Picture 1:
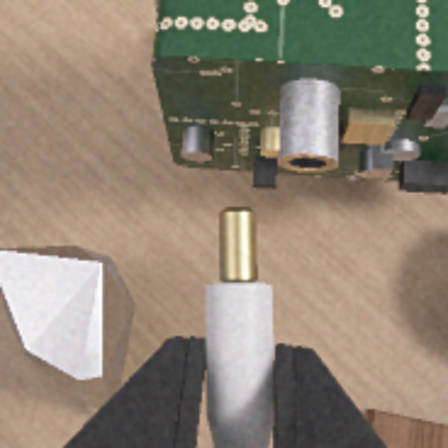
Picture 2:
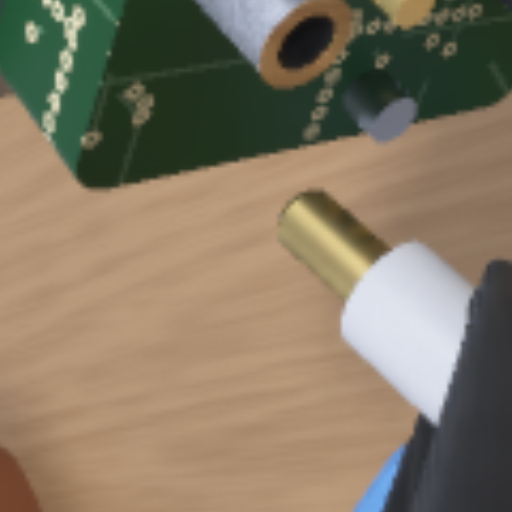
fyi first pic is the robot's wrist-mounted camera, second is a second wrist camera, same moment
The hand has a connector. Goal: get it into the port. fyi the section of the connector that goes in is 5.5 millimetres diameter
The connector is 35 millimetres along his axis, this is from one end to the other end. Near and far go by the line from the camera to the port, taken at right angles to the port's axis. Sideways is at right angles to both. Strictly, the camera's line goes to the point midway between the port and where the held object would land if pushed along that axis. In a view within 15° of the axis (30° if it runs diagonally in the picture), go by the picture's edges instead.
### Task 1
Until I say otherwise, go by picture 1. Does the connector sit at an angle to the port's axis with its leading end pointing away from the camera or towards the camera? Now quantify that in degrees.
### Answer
Towards, 5°
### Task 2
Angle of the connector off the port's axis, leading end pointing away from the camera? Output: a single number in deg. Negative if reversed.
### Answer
-5
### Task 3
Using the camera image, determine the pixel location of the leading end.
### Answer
(237, 208)
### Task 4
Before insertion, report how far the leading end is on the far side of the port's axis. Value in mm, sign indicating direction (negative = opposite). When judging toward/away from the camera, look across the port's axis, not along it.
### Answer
-3.7
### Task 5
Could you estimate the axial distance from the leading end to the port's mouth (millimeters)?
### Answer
8.7 mm
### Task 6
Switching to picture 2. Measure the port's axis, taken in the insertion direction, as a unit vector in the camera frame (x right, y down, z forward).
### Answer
[-0.59, -0.52, 0.62]
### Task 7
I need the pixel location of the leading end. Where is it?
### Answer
(296, 211)
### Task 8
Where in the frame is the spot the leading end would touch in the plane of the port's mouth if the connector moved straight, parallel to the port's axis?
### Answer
(240, 144)
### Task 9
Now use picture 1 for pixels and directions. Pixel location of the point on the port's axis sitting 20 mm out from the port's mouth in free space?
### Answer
(303, 295)
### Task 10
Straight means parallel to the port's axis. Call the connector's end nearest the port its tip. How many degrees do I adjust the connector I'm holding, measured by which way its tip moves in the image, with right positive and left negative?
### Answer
4°
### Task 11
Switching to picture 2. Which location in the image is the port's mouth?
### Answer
(306, 42)
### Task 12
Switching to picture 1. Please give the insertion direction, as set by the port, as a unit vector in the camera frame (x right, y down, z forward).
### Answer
[0.08, -0.93, 0.37]
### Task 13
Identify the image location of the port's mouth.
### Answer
(307, 163)
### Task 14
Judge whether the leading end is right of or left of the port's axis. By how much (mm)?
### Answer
Left, 10.2 mm
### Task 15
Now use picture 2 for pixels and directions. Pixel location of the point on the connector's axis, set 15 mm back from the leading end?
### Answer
(422, 325)
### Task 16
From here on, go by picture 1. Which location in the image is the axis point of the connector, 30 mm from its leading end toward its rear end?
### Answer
(240, 429)
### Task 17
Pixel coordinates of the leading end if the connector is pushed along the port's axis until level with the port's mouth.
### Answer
(240, 152)
